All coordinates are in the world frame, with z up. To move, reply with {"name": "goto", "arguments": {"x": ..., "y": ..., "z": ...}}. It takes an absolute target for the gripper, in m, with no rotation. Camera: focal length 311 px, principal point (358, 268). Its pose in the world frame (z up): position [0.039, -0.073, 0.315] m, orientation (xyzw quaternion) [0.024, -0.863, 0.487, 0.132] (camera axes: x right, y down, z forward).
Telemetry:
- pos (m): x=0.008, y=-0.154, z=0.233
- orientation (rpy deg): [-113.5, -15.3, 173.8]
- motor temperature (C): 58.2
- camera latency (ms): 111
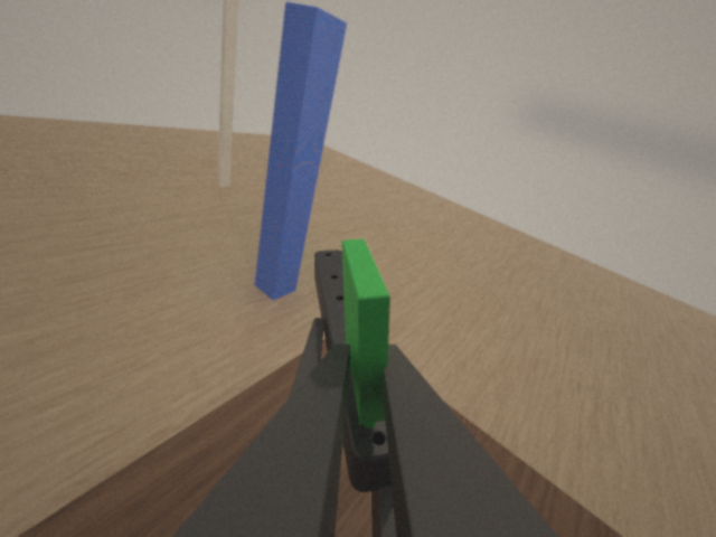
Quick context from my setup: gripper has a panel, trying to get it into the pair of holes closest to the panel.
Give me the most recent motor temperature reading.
58.2 C
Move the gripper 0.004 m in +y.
{"name": "goto", "arguments": {"x": 0.008, "y": -0.150, "z": 0.233}}
